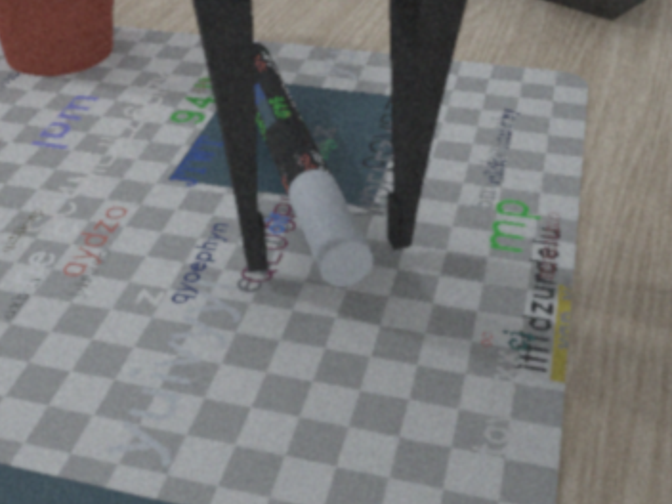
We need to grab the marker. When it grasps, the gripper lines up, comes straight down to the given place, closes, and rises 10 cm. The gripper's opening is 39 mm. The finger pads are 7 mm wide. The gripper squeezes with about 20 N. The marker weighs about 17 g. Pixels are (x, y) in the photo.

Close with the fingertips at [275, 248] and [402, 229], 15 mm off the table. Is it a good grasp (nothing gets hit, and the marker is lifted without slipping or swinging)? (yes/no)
no
